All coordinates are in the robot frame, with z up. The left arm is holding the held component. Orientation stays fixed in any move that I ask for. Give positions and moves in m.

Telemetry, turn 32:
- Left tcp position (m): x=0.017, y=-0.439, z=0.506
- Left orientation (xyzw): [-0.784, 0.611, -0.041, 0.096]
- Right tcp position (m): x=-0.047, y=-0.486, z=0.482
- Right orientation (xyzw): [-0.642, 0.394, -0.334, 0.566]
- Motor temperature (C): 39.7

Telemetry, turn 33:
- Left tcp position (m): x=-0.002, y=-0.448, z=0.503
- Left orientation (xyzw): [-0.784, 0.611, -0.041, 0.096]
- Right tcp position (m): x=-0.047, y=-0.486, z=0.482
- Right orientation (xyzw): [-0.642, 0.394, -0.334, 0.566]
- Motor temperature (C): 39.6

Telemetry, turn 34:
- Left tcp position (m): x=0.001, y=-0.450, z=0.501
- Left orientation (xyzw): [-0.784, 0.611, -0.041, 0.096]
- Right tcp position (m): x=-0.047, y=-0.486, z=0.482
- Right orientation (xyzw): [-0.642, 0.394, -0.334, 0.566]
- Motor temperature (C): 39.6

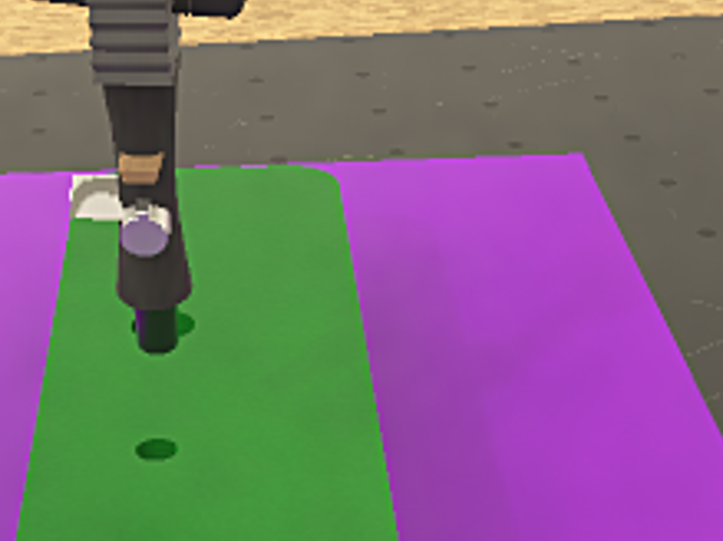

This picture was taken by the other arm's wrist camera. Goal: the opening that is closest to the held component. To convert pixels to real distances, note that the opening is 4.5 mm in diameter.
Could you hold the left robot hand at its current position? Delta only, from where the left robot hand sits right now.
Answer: x=0.000, y=0.000, z=0.000
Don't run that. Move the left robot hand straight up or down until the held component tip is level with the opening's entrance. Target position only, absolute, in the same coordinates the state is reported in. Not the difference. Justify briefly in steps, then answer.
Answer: Now at x=0.001, y=-0.450, z=0.501
Move by x=0.000, y=0.000, z=-0.014
x: 0.001 + 0.000 = 0.001
y: -0.450 + 0.000 = -0.450
z: 0.501 - 0.014 = 0.487
Final answer: x=0.001, y=-0.450, z=0.487
